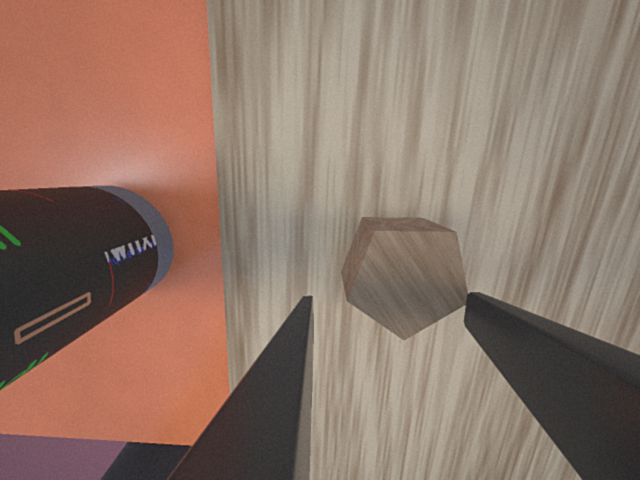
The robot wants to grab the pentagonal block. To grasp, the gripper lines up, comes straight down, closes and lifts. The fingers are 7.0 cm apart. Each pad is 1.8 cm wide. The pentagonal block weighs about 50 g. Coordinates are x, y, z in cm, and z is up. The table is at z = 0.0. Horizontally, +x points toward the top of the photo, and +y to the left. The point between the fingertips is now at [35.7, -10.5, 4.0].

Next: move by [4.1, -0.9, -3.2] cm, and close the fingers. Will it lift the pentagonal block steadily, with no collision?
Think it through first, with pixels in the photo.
Open fingertips: [331, 213] and [460, 209]
Their height above the table: 0.8 cm
Way in: clear.
The fingers overlap it by 2.9 cm from their tips.
Width at the pads: 4.0 cm
Once gripped, the pads press on it about 20° from head-on.
Weight: about 50 g
Center of mass: [398, 268], 2.4 cm horizontally from the middle of where it's gripped
The pads can hold that.
Answer: Yes
